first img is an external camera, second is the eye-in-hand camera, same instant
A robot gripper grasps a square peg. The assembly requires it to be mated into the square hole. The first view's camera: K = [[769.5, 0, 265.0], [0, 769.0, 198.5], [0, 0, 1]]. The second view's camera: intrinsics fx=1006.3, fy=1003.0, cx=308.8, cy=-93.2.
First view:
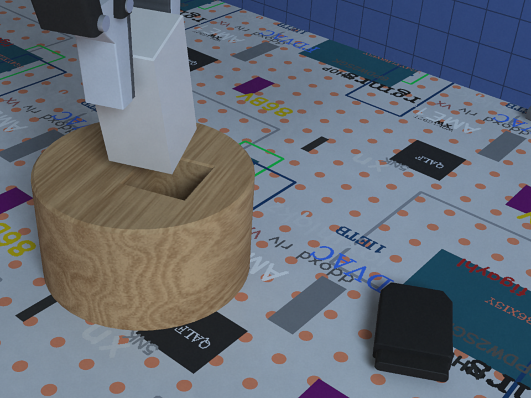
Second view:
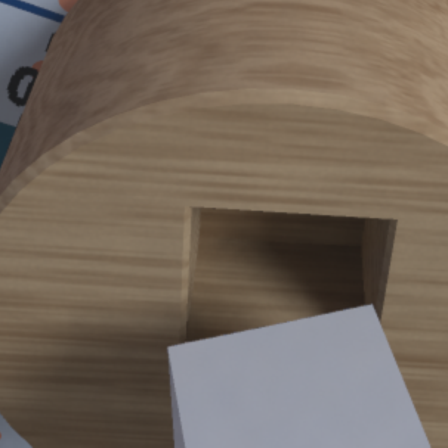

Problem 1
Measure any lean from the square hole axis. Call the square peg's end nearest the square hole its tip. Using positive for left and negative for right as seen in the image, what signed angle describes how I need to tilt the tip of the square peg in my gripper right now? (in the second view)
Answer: -15°
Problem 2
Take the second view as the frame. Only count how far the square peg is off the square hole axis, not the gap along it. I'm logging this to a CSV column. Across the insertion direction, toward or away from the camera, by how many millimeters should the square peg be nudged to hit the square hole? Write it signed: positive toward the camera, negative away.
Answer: 6.3
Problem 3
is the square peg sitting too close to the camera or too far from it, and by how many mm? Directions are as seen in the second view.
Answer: too far from the camera, 6.3 mm
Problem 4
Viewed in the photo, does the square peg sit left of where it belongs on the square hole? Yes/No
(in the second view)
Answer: Yes
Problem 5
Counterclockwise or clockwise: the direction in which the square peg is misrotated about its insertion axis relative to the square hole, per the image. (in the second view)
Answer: counterclockwise
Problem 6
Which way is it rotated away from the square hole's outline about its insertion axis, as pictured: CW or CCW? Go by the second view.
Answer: CCW
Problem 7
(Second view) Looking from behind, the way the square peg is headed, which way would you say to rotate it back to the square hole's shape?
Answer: Clockwise.
